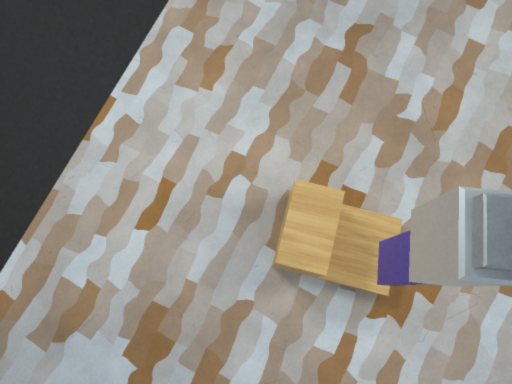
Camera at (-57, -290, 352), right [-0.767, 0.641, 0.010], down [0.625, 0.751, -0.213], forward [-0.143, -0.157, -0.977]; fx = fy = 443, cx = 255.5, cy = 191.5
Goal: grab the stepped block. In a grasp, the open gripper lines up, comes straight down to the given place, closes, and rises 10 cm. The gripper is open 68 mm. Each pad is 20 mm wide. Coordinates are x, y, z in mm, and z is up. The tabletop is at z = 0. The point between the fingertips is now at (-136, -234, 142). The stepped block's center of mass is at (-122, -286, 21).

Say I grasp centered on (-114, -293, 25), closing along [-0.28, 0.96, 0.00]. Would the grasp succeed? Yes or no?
Yes
